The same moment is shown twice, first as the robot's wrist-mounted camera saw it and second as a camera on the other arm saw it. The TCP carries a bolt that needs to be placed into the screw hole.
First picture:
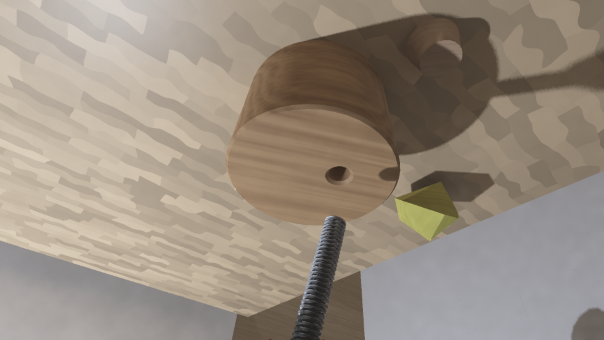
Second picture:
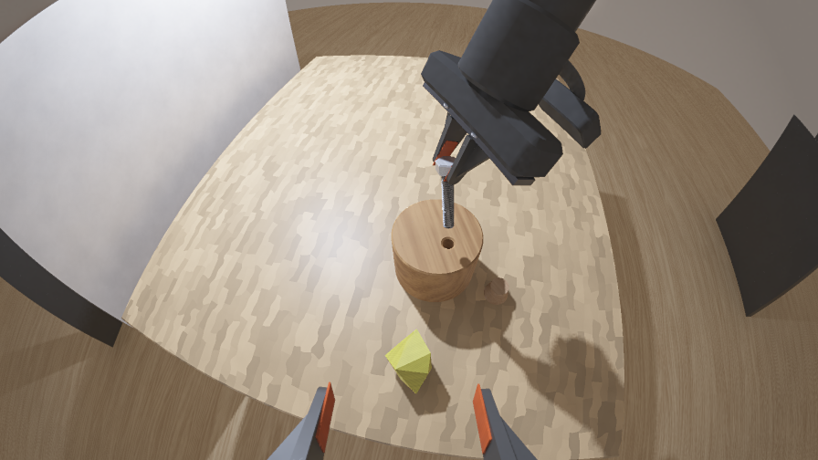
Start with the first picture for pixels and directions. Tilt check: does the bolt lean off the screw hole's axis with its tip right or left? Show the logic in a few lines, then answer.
Tip at (335,221)
30 mm back along its center line: (319,285)
If it were straight, that would be at (336,288)
The difference has a component of 16.7 px left
At about 2.64 px/mm, that's 16.7 / 2.64 = 6.3 mm
Its tail end leans asin(6.3 / 30) = 12° that way, so its tip points right
Answer: Right

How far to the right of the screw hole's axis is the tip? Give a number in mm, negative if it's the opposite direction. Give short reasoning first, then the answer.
Tip at (335,221), screw hole at (339,176)
Gap along the axis ≈ 26.7 mm
Pushed straight in, it lands at (335,177)
Its miss has a component of 3.8 px left
Scale that way ≈ 1.98 px/mm
Offset = 3.8 / 1.98 = 1.9 mm
Answer: -1.9

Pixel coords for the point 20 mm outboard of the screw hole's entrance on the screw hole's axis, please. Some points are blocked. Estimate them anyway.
(339,208)

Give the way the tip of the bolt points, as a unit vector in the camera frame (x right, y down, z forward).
[0.28, -0.69, 0.67]

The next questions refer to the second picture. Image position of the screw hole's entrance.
(448,243)

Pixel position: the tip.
(448,225)

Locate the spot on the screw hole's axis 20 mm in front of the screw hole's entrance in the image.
(450,230)

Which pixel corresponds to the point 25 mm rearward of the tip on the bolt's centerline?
(448,202)

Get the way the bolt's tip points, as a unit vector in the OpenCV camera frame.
[0.10, 0.73, 0.68]

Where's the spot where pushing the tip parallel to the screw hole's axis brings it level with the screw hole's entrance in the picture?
(446,242)
